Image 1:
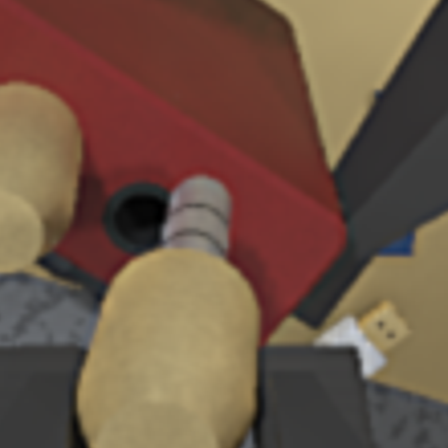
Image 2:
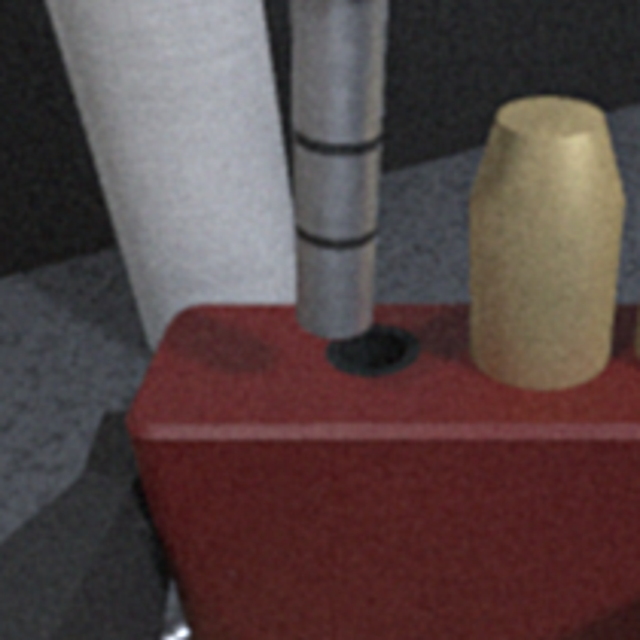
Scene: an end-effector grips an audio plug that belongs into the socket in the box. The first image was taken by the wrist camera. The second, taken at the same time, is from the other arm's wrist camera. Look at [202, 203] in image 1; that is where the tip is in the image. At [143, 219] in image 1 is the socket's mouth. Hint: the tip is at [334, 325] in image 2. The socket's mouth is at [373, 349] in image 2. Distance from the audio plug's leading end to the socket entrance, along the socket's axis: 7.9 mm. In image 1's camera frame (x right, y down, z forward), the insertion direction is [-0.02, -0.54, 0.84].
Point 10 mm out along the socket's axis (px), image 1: [141, 259]
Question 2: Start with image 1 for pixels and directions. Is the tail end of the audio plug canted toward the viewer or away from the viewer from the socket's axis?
Toward
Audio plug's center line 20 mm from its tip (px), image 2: [338, 91]
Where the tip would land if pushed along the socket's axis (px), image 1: [200, 173]
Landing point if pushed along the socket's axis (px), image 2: [342, 400]
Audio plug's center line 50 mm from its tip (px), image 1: [160, 436]
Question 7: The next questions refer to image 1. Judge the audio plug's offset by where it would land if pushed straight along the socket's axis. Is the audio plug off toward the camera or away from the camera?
toward the camera
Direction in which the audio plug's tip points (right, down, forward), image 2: [-0.12, 0.75, 0.65]
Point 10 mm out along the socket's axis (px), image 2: [365, 256]
